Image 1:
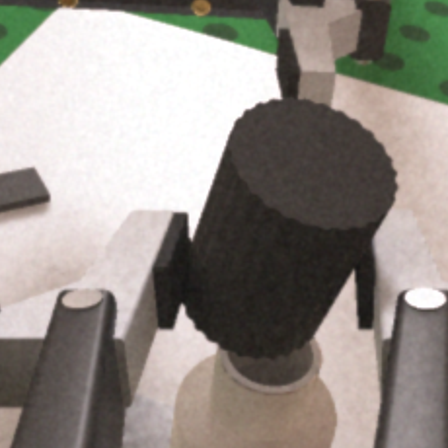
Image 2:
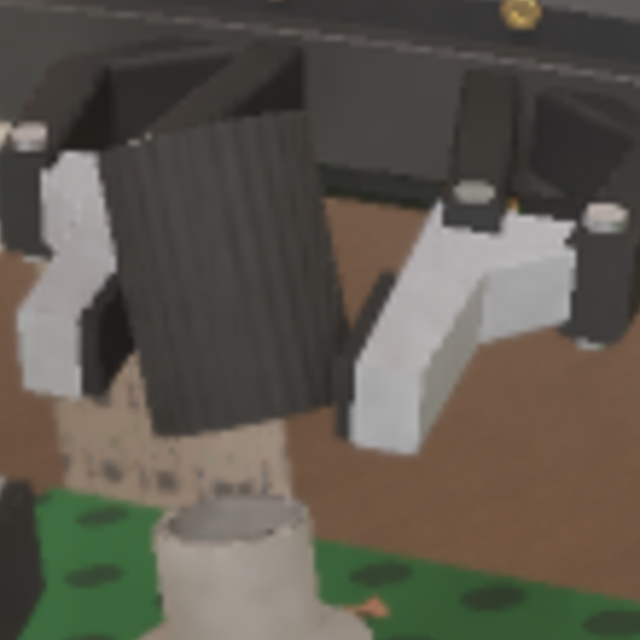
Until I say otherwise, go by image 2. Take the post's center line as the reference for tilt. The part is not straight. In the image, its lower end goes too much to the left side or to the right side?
right
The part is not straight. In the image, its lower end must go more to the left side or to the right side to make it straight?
left
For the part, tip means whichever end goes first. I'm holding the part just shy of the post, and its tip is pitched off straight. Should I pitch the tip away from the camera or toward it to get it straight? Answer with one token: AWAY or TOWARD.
AWAY
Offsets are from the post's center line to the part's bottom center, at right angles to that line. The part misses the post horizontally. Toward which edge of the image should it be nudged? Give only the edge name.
left
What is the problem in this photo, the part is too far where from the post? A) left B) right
B
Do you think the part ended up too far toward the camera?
Yes
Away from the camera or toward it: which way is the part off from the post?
toward
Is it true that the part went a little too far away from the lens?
No
